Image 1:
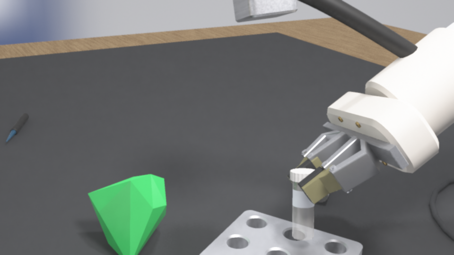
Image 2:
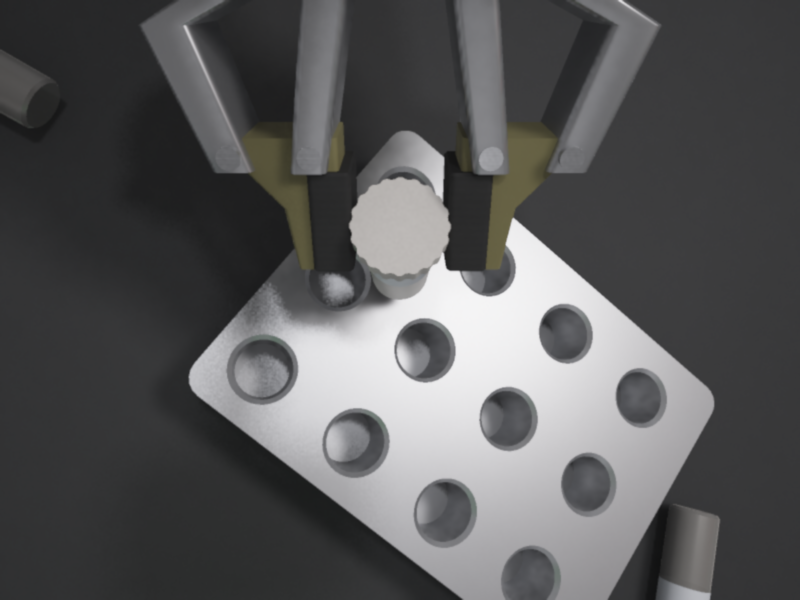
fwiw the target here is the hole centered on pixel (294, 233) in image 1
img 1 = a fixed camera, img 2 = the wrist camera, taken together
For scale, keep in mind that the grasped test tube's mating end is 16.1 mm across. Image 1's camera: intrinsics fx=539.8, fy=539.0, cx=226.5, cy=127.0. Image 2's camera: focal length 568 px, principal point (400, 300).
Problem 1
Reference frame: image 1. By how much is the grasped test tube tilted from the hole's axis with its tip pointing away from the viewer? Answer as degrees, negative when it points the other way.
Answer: -13

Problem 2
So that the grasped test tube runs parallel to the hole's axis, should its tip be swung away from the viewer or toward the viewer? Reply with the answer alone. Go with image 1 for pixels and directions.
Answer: Away

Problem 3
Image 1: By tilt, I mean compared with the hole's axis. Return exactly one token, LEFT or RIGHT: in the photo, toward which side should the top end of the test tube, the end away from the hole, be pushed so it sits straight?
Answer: RIGHT

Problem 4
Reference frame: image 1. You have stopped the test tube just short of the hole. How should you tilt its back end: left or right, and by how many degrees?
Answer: Right, 5°

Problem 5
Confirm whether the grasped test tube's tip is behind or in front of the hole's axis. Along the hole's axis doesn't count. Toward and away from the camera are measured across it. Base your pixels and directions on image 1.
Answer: In front

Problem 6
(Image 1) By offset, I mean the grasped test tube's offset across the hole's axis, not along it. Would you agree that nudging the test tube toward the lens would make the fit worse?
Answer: Yes

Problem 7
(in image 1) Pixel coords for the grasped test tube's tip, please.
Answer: (302, 237)

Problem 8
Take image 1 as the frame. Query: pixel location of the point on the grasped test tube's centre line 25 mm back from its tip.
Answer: (303, 205)

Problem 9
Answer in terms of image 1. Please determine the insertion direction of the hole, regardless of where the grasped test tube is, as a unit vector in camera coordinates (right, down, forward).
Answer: [-0.03, 0.93, 0.37]

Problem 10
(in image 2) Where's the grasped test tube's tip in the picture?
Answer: (399, 272)

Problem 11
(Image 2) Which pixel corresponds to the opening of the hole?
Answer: (338, 278)

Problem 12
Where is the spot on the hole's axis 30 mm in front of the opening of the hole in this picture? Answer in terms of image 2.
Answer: (355, 257)

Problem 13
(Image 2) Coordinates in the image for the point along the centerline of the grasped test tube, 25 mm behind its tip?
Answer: (399, 254)

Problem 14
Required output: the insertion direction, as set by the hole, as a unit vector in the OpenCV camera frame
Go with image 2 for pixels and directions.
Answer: [-0.24, 0.13, 0.96]

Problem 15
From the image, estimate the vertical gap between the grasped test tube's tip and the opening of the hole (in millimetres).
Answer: 7.6

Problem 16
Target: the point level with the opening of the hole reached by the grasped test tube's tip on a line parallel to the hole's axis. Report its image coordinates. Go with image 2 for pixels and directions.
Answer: (393, 277)

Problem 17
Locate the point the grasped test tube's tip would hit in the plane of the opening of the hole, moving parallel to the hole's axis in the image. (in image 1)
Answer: (302, 245)
